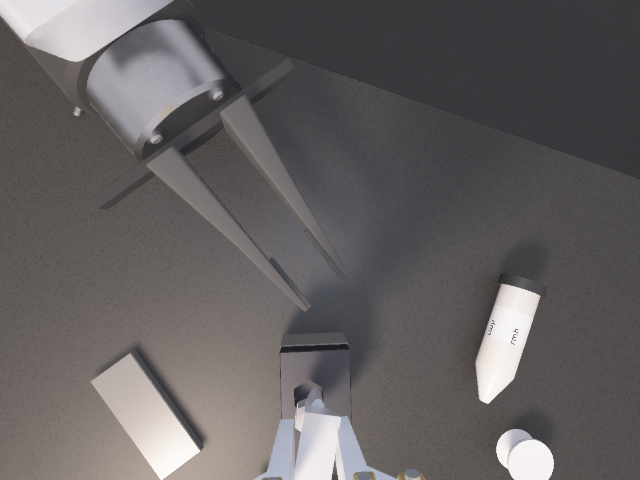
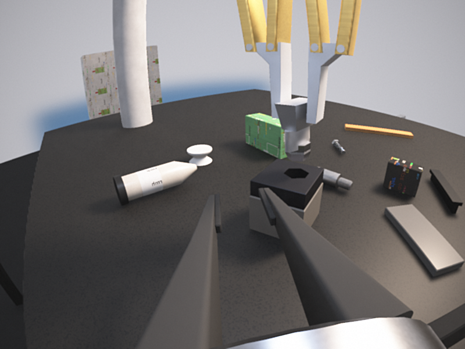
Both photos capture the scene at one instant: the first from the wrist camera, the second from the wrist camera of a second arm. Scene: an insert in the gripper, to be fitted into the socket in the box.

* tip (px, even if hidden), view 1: (310, 409)
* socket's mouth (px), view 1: (308, 396)
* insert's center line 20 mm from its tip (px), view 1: (313, 428)
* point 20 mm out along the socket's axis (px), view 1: (309, 413)
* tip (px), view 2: (297, 158)
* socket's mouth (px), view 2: (296, 173)
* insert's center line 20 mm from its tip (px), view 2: (297, 130)
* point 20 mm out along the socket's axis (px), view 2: (298, 146)
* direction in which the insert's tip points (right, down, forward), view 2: [0.08, 0.91, 0.41]
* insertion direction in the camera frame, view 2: [0.04, 0.90, 0.43]
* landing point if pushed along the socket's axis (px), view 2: (296, 171)
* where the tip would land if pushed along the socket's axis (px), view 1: (310, 400)
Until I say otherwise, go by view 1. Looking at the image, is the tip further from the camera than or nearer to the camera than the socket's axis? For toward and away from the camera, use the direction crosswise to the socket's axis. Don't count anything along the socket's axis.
further
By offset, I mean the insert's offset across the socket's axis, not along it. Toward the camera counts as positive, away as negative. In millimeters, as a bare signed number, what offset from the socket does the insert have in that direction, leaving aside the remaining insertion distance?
-2.0
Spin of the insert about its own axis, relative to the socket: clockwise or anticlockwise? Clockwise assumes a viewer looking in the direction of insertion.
clockwise
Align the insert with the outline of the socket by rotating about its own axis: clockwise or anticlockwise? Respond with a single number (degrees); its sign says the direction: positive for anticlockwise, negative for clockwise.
11
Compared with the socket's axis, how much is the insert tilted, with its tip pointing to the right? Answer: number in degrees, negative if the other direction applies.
-2
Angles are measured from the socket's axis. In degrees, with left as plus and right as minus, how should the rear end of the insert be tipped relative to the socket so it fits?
+2°
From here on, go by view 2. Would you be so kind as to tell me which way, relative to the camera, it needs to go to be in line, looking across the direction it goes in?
Toward the camera
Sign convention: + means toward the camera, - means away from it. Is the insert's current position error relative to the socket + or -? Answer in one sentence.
The error is -.
